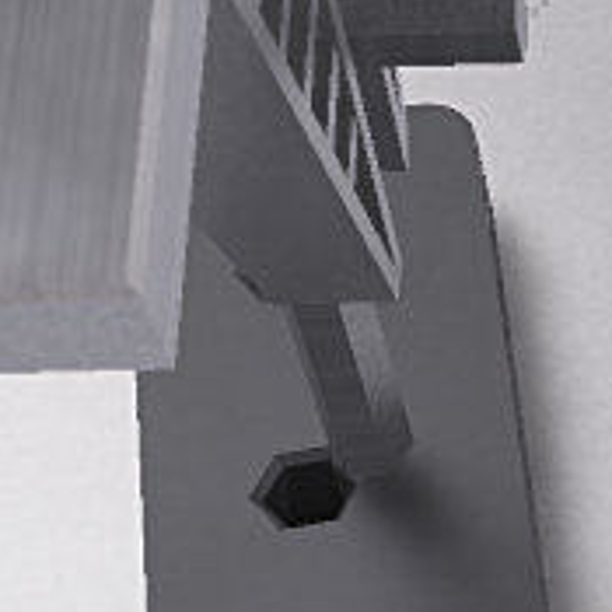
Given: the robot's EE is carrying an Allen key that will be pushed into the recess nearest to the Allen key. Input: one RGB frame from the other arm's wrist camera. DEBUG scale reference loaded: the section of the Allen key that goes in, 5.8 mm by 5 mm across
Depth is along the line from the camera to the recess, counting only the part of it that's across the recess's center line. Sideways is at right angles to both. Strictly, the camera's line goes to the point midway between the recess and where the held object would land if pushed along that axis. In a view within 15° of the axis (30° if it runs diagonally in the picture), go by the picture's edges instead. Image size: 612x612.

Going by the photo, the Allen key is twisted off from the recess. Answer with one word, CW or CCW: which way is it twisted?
CW
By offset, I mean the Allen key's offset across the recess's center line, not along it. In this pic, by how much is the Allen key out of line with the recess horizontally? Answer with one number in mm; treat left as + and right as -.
-5.0 mm
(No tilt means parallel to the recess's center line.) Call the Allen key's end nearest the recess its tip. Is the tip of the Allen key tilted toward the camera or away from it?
away
